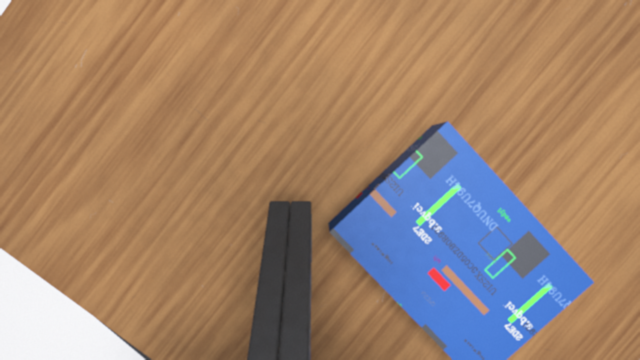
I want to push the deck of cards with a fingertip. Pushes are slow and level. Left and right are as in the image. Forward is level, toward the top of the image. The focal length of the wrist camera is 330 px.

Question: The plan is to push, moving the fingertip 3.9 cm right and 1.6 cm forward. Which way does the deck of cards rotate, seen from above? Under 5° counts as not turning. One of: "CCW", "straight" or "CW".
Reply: CW
